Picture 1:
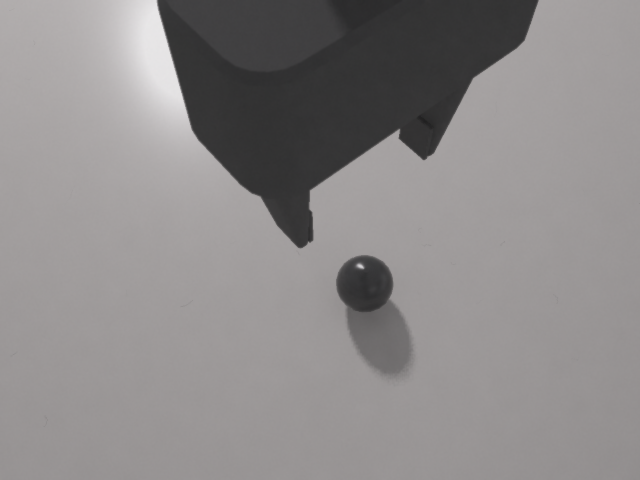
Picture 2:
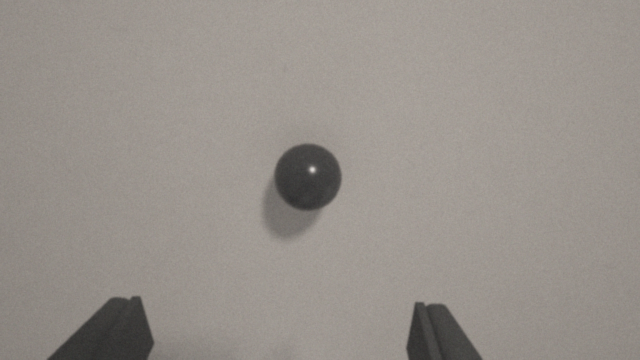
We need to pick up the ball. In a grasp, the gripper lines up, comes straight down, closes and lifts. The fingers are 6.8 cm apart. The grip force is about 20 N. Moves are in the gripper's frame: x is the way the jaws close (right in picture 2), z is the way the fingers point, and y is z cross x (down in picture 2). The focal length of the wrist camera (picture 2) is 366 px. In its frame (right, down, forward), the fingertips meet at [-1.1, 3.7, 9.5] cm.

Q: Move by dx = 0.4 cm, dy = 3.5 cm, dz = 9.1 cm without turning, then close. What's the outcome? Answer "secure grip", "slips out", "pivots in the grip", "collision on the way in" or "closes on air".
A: closes on air
